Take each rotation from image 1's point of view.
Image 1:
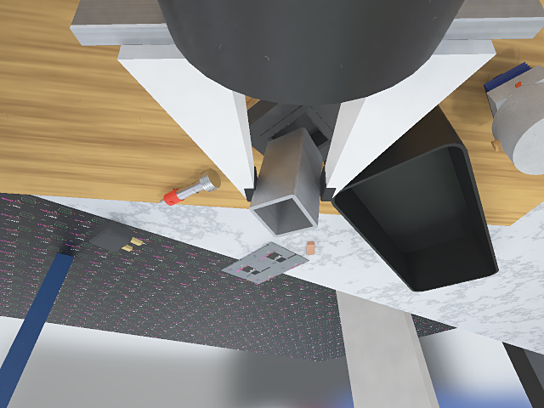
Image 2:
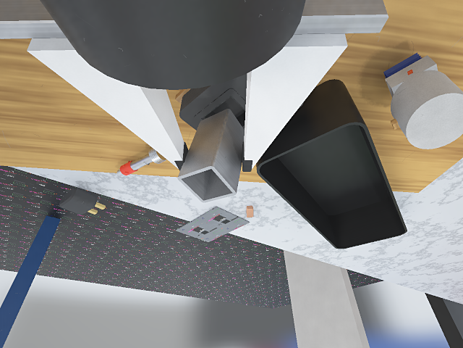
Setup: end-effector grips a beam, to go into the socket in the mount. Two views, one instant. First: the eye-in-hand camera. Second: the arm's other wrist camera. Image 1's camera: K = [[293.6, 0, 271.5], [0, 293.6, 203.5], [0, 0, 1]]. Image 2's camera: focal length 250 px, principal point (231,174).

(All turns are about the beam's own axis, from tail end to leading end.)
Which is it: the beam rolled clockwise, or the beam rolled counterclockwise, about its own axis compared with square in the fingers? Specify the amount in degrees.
31° counterclockwise

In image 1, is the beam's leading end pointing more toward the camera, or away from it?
Away
